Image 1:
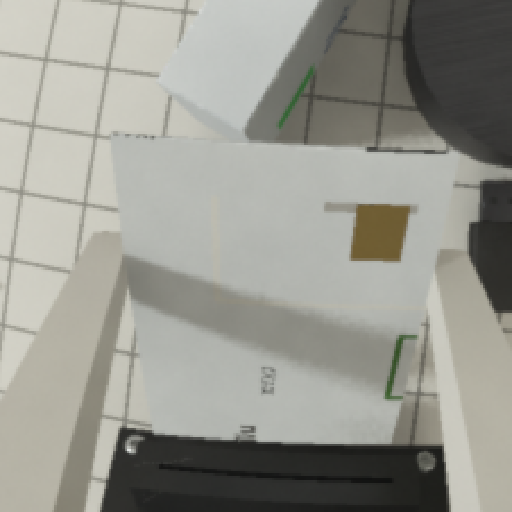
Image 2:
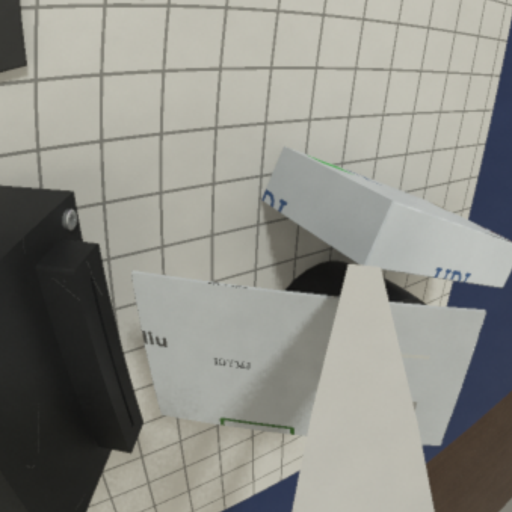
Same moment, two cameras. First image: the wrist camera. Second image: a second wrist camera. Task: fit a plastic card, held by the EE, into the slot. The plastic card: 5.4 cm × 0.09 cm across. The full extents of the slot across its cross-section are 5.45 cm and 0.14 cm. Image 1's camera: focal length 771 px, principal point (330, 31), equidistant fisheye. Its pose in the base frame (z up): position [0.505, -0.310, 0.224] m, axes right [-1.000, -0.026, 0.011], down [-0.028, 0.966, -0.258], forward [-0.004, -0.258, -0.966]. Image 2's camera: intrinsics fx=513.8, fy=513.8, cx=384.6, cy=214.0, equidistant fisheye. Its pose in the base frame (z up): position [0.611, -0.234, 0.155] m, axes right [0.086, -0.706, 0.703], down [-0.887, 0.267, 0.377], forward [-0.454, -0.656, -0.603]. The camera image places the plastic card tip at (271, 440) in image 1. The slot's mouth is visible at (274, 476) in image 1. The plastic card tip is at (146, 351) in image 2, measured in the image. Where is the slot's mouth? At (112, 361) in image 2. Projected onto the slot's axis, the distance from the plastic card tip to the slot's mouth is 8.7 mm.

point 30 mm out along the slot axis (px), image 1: (272, 408)
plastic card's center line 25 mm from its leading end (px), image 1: (274, 379)
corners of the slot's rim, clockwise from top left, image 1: (163, 463), (388, 477), (388, 482), (162, 468)
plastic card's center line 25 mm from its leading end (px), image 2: (233, 365)
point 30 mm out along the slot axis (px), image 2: (216, 376)
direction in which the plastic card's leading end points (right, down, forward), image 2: [-0.99, -0.11, -0.08]
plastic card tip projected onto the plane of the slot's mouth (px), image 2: (118, 347)
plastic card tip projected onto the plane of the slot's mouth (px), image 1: (272, 458)
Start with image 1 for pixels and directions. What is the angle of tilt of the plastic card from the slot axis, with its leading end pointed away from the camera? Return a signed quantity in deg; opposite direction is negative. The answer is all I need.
0
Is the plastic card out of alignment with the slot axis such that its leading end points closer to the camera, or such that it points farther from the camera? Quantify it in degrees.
0°
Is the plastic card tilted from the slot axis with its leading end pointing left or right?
left
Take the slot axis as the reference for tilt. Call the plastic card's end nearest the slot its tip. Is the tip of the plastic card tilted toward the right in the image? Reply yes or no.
no
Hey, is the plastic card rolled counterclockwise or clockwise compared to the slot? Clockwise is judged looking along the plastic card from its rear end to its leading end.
counterclockwise
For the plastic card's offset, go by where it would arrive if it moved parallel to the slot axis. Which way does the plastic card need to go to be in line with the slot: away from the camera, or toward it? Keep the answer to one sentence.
It needs to go toward the camera.
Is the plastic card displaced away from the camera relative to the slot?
Yes
